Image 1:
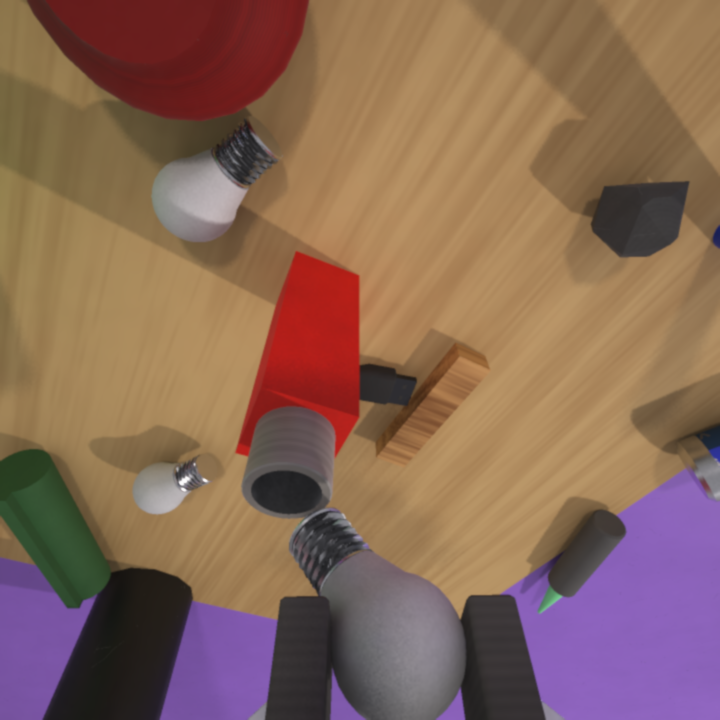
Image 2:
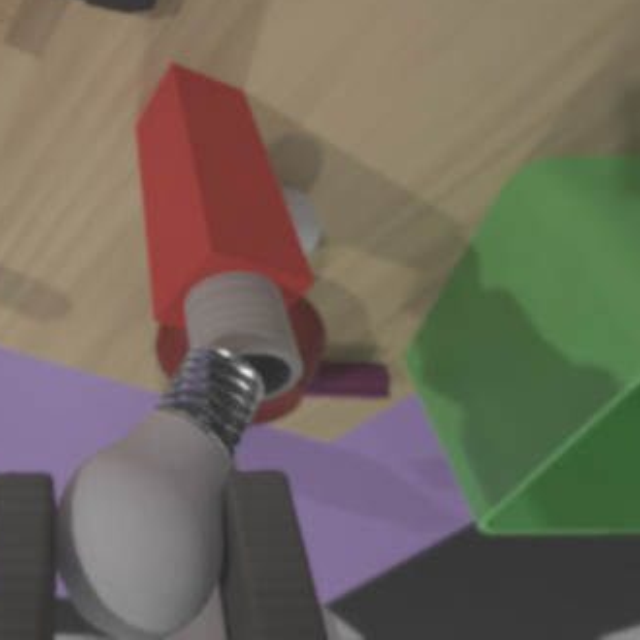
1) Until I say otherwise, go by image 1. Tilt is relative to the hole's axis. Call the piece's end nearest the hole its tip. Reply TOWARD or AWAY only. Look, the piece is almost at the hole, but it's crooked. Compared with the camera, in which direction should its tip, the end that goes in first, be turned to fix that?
TOWARD
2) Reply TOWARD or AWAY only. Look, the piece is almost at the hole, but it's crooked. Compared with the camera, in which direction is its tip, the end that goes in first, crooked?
AWAY
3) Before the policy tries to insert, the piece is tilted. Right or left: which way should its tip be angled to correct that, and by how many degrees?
Right, 33 degrees
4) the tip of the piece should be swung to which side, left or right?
right
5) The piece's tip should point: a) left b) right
b
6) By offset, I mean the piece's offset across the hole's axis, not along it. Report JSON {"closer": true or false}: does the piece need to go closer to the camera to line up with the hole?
{"closer": true}
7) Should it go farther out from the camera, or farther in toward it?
Farther in toward the camera, 7 mm.
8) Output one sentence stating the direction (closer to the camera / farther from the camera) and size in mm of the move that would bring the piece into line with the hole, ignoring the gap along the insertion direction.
Move it 7 mm closer to the camera.
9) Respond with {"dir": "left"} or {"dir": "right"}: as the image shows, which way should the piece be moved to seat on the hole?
{"dir": "left"}
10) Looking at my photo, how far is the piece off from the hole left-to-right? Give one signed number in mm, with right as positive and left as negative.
+7 mm
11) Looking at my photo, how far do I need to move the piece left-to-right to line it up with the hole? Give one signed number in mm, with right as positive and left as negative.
-7 mm
